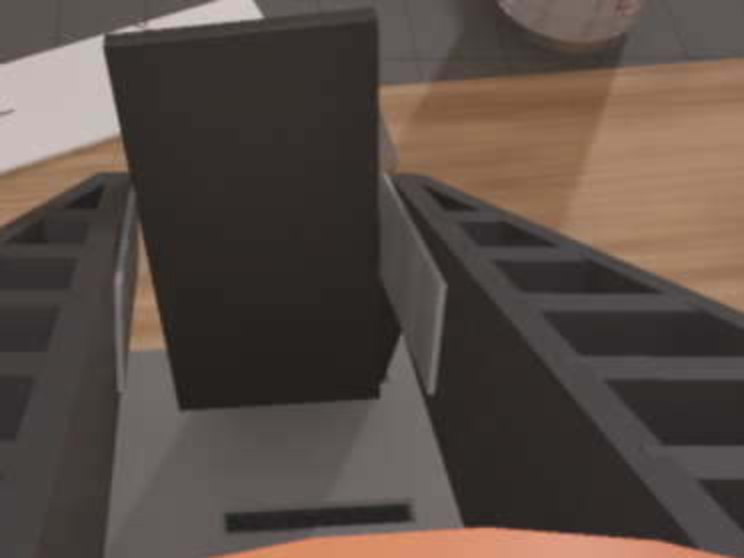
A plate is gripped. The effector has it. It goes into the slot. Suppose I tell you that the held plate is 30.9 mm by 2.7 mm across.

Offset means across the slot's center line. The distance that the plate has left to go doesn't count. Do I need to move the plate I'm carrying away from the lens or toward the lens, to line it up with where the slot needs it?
I need to move it toward the lens.
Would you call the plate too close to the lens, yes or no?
No
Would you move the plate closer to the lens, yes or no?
Yes
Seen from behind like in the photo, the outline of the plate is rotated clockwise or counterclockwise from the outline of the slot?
clockwise
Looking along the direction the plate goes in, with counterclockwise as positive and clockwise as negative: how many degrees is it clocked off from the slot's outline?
-3°
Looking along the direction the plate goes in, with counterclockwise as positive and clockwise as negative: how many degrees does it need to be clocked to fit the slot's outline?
3°
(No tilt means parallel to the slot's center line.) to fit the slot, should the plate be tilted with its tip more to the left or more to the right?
left
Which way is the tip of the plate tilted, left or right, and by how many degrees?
Right, 11 degrees
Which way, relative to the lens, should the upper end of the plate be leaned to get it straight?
Toward the lens
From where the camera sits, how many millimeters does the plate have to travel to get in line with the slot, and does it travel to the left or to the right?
11 mm, to the right
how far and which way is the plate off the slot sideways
11 mm left
